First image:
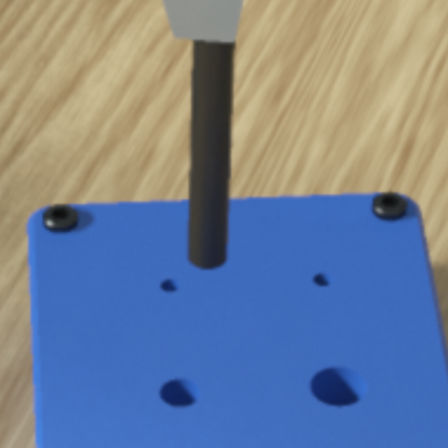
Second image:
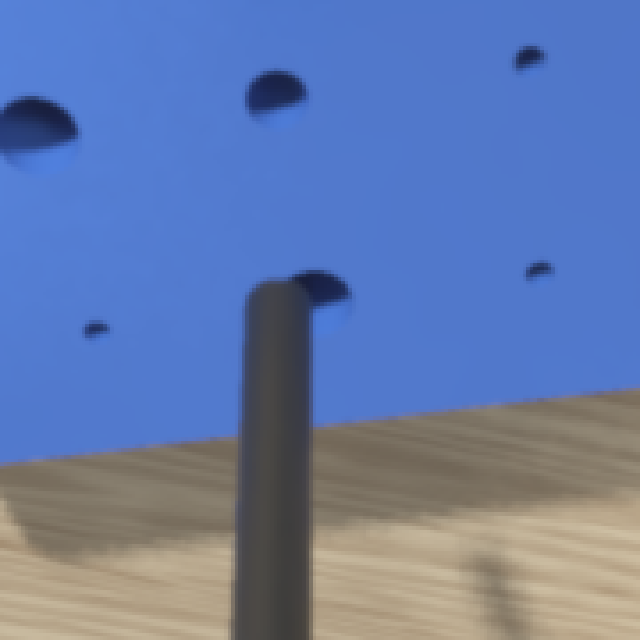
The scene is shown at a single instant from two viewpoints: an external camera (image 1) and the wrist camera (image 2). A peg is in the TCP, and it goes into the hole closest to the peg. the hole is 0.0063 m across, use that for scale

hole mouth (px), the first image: (179, 393)
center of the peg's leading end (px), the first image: (207, 256)
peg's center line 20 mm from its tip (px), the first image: (210, 153)
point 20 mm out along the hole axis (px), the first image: (180, 299)
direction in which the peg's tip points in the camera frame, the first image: [-0.03, 0.73, 0.69]
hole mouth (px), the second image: (277, 100)
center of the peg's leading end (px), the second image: (278, 306)
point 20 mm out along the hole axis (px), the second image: (273, 214)
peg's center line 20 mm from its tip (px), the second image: (275, 459)
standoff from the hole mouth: 28.6 mm
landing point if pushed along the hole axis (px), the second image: (282, 135)
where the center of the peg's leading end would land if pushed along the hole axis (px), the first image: (205, 392)
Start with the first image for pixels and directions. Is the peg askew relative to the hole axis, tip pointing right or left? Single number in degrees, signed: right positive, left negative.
-1
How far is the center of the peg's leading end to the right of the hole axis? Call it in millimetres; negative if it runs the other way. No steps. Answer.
3.9
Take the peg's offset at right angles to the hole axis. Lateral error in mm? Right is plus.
3.9 mm
